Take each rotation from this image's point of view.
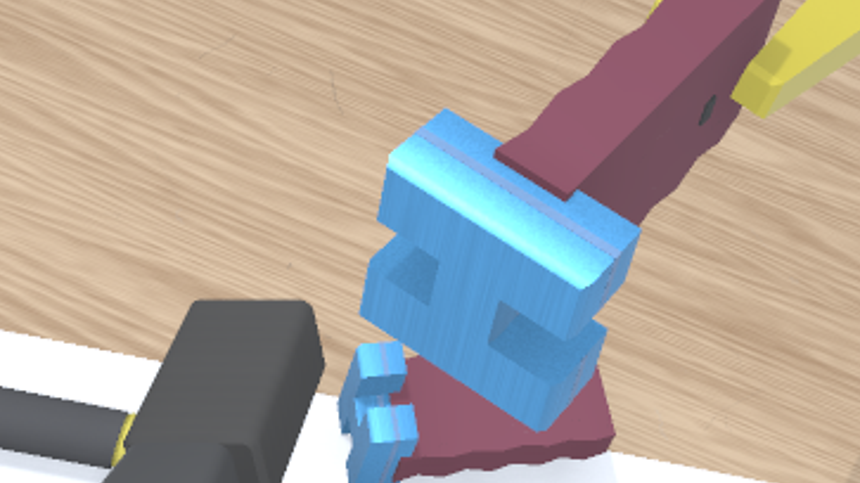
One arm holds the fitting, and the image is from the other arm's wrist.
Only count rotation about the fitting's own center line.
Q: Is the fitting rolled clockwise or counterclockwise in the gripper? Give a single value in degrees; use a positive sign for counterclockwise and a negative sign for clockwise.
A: 6
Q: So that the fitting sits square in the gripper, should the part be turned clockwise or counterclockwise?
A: Clockwise
